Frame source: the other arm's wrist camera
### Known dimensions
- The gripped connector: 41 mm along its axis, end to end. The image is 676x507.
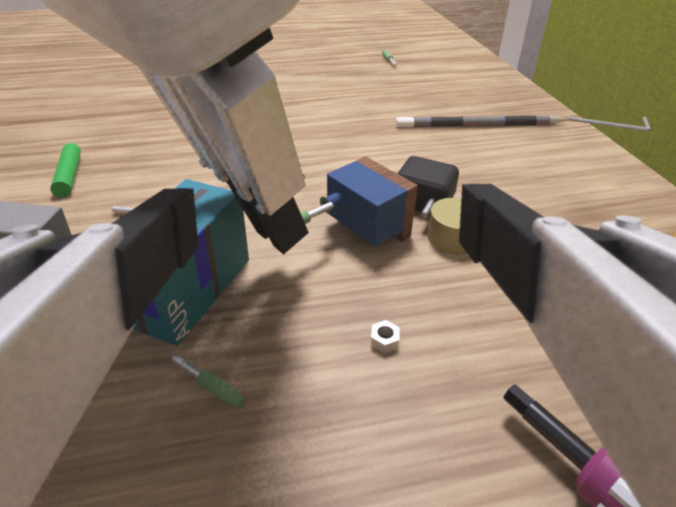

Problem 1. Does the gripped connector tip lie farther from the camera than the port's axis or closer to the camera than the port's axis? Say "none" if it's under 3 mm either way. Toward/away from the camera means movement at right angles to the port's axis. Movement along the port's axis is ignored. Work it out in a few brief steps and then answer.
Tip at (331, 205), port at (325, 204)
Gap along the axis ≈ 0.2 mm
Pushed straight in, it lands at (332, 205)
Its miss has a component of 5.9 px closer to the camera
Scale that way ≈ 0.93 px/mm
Offset = 5.9 / 0.93 = 6.3 mm
Answer: Closer
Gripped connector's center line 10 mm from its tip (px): (318, 211)
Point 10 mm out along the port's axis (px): (311, 211)
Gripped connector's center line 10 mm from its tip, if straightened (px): (318, 211)
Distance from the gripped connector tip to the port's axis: 6.6 mm
